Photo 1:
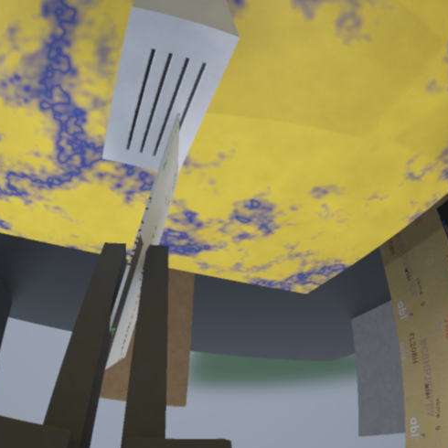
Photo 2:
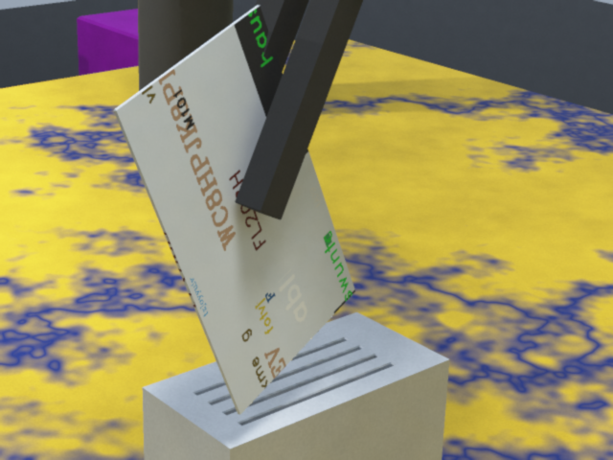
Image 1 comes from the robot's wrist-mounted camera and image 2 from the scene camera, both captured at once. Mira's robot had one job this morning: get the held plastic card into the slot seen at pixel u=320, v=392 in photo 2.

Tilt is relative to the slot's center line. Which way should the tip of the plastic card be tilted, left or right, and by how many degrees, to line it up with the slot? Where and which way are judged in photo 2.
Left, 18 degrees
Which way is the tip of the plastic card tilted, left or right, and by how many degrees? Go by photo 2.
Right, 18 degrees
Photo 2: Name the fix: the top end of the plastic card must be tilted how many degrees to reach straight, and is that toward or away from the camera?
7 degrees away from the camera
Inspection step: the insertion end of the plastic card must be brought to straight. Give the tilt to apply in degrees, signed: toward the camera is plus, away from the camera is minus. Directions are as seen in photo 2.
7°
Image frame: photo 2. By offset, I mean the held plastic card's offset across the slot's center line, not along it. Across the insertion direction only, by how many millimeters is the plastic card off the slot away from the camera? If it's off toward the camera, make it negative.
-6 mm
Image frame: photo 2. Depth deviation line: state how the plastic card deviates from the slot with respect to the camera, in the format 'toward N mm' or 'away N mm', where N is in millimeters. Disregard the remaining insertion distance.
toward 6 mm
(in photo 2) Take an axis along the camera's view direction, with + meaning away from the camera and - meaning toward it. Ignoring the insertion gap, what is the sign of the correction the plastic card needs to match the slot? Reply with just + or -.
+
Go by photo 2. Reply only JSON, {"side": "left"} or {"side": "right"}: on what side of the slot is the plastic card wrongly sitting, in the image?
{"side": "left"}
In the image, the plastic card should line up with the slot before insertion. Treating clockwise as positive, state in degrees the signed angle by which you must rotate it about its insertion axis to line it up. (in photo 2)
+13°
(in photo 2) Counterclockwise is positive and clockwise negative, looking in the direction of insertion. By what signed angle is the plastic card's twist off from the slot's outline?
+13°
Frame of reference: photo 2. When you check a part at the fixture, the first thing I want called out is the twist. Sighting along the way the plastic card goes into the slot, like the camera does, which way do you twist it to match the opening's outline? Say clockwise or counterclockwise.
clockwise
